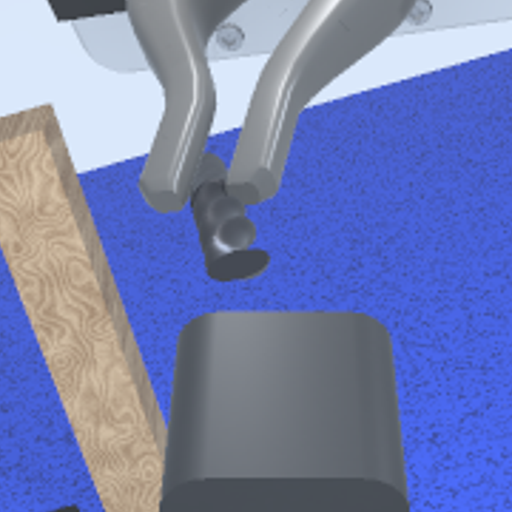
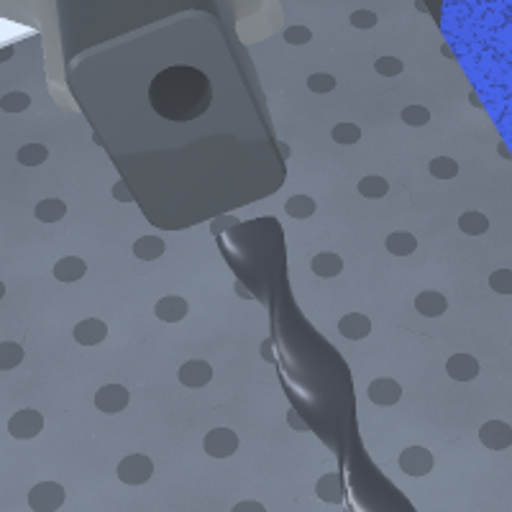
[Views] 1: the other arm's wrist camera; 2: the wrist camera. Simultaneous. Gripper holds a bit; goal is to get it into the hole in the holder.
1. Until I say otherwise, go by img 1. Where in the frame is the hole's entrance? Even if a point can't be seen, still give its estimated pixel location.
(264, 391)

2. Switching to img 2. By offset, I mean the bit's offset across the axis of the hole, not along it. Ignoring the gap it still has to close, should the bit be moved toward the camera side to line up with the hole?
Yes

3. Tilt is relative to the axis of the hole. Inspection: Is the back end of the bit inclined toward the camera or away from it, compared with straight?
The back end is inclined 20° away from the camera.

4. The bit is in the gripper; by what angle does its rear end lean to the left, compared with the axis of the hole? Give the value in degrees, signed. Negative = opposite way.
-10

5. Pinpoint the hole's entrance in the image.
(180, 93)

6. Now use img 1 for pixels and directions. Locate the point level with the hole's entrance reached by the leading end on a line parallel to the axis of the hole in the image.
(231, 407)

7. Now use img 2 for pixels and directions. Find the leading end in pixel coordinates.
(246, 229)

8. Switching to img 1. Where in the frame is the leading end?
(238, 264)

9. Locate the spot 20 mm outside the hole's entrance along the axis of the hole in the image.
(267, 273)

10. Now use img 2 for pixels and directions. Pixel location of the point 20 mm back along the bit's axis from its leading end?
(321, 390)

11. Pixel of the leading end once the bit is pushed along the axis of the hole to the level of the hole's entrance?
(211, 96)

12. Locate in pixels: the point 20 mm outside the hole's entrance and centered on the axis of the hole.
(205, 200)

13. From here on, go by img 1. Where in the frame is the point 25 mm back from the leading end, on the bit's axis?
(224, 227)

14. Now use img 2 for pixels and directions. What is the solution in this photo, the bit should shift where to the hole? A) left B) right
A

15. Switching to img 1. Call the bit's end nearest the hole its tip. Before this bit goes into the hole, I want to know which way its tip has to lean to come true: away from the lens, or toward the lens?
Away from the lens
